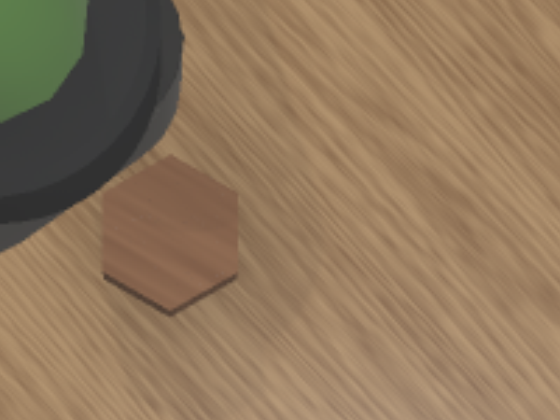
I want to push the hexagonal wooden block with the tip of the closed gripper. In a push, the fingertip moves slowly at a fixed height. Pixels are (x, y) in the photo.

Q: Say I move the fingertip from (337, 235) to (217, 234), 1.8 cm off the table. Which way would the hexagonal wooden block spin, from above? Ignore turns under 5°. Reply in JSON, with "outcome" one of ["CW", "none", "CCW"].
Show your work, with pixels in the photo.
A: In the photo, it goes mostly left.
The center of mass is at (170, 237).
The push's line passes through the center of mass.
Pushing left, through the center of mass, slides it with almost no turn.
Answer: {"outcome": "none"}
